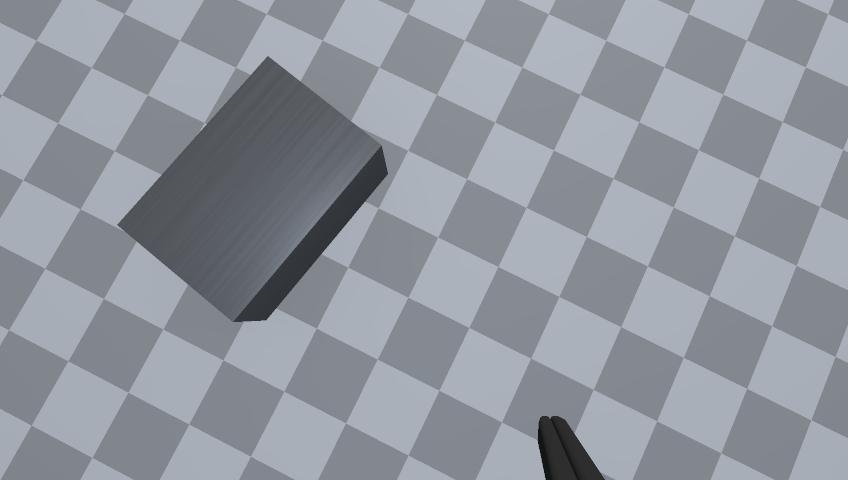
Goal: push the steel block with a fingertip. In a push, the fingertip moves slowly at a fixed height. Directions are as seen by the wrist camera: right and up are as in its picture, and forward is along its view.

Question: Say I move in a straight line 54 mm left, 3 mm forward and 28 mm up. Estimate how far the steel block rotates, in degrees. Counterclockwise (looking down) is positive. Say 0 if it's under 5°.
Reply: -15

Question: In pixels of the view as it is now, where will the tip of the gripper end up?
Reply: [255, 268]

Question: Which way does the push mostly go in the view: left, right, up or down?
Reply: left

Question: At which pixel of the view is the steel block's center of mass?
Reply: [266, 196]

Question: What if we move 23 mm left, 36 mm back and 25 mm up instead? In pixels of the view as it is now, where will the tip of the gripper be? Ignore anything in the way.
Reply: [420, 312]
